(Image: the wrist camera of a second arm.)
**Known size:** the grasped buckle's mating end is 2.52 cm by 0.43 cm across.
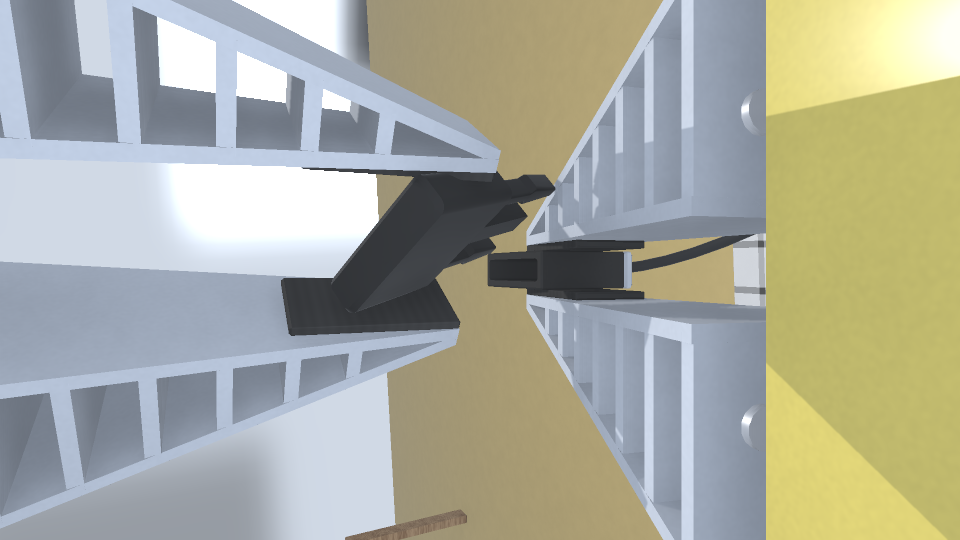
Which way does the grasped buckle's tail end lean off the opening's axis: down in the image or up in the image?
Down

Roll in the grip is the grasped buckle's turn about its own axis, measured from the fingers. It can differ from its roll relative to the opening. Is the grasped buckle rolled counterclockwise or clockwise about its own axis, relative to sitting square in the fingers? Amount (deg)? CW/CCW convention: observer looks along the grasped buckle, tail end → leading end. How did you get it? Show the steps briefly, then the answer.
Across its leading end, its midline runs from [510, 208] to [521, 223]
Square in the fingers, that would run from [507, 212] to [523, 219]
So it's rolled about 28° clockwise
So: Clockwise, 28 deg

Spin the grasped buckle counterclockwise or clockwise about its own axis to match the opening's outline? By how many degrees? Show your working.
Across its leading end, its midline runs from [510, 208] to [521, 223]
Matched to the opening, that would run from [514, 206] to [517, 225]
So it's rolled about 33° counterclockwise
So: Clockwise, 33 deg

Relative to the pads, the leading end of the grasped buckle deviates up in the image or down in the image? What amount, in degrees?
Down, 5 deg

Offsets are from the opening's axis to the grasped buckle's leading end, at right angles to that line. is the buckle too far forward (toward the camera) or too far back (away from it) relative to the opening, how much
too far forward, 16.7 mm

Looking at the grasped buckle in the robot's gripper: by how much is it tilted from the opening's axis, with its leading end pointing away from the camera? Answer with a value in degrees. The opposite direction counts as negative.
33

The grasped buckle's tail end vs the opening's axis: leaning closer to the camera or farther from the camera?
Closer
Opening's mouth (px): [511, 270]
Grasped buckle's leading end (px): [515, 215]
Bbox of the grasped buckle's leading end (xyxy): [479, 173, 556, 254]
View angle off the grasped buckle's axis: 30 deg
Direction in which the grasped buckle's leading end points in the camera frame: [0.54, -0.20, 0.82]
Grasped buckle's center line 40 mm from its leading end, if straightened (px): [330, 207]
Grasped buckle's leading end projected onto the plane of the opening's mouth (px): [546, 216]
